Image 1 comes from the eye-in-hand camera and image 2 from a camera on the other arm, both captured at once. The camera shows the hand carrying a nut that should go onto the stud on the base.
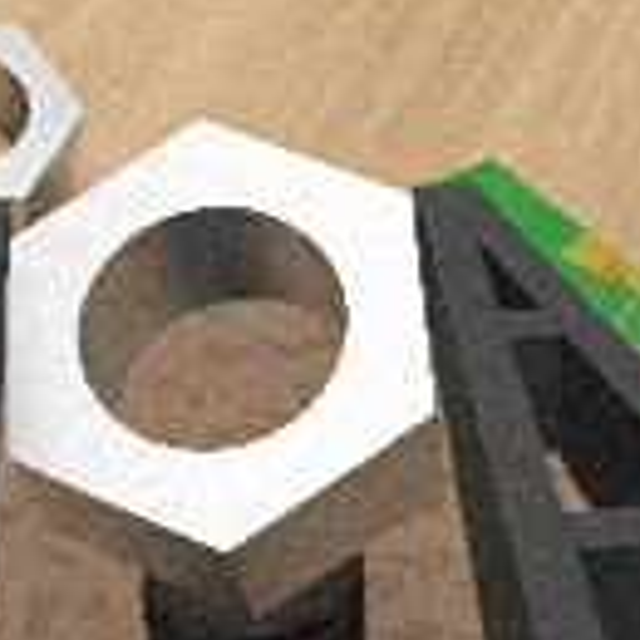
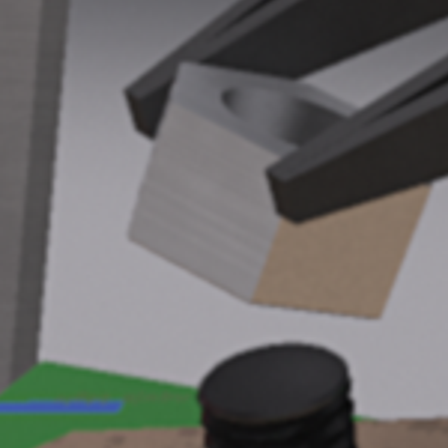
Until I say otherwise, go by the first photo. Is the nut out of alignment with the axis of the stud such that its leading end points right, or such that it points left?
right
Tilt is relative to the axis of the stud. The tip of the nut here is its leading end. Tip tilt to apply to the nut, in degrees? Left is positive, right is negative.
+7°
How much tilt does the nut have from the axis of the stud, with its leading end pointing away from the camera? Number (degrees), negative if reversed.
26
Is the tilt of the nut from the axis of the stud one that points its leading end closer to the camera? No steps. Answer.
no
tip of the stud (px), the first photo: [250, 553]
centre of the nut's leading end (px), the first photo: [243, 411]
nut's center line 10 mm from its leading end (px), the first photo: [220, 349]
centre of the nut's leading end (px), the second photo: [255, 256]
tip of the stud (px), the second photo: [272, 376]
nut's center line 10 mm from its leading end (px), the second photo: [291, 159]
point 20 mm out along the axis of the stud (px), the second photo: [248, 190]
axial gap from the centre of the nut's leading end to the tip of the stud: 13.0 mm
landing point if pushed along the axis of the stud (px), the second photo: [271, 376]
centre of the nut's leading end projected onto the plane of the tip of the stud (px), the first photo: [253, 552]
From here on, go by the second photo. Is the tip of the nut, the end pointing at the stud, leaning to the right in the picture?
No
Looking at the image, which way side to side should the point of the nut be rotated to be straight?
Right
